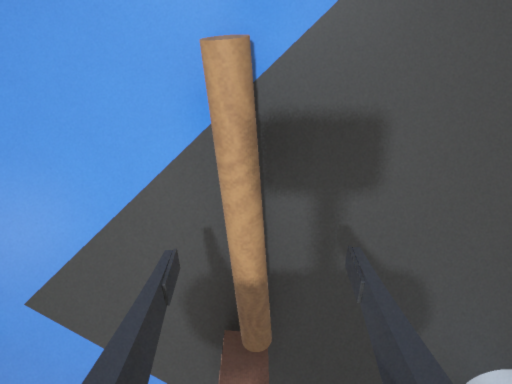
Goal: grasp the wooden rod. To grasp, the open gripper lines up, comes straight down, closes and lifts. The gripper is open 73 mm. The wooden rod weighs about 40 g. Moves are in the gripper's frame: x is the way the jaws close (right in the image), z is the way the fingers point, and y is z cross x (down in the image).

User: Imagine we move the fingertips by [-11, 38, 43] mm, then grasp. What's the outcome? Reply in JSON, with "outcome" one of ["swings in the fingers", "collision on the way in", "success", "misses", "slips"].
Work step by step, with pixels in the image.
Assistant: Open fingertips: [183, 260] and [304, 258]
Their height above the table: 7 mm
Way in: clear.
The fingers overlap it by 14 mm from their tips.
Width at the pads: 20 mm
Once gripped, the pads press on it head-on.
Weight: about 40 g
Center of mass: [244, 226], 27 mm horizontally from the middle of where it's gripped
The pads can hold that.
Answer: {"outcome": "success"}
